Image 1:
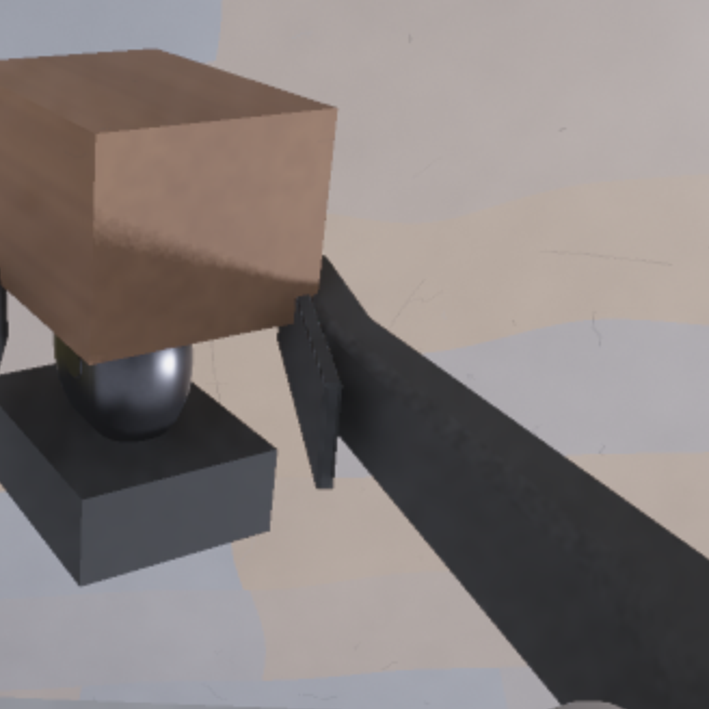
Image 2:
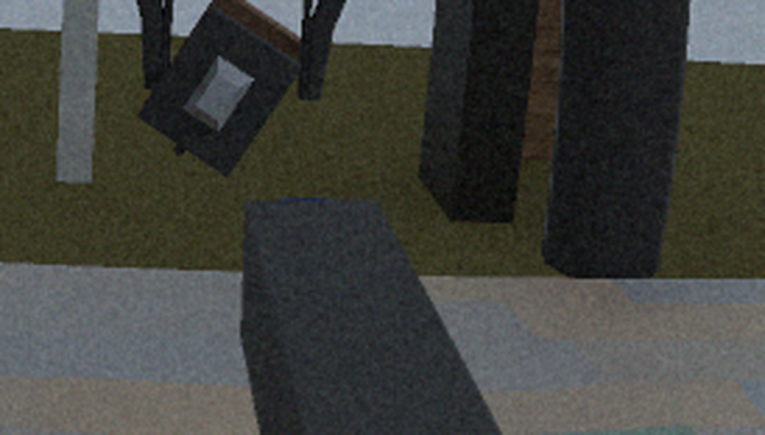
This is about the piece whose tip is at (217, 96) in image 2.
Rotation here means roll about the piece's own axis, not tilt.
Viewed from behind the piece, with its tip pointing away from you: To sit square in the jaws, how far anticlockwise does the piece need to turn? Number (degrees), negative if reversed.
-30

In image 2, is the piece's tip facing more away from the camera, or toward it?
toward
